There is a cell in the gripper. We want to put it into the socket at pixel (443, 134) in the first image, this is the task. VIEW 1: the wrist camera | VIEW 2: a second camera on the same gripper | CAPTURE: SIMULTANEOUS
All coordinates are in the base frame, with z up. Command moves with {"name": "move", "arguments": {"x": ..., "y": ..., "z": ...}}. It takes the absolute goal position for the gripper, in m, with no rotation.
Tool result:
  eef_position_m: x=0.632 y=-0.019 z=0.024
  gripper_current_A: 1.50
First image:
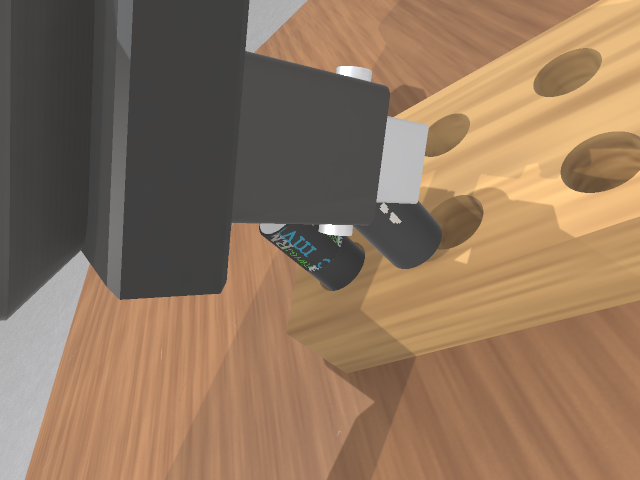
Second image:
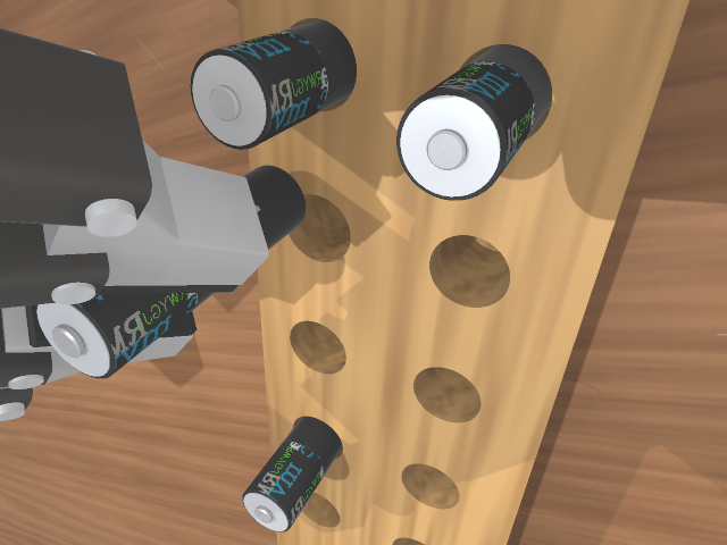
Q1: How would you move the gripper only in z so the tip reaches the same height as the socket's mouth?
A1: {"name": "move", "arguments": {"x": 0.632, "y": -0.019, "z": 0.019}}
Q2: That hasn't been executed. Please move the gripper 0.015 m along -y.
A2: {"name": "move", "arguments": {"x": 0.632, "y": -0.034, "z": 0.024}}
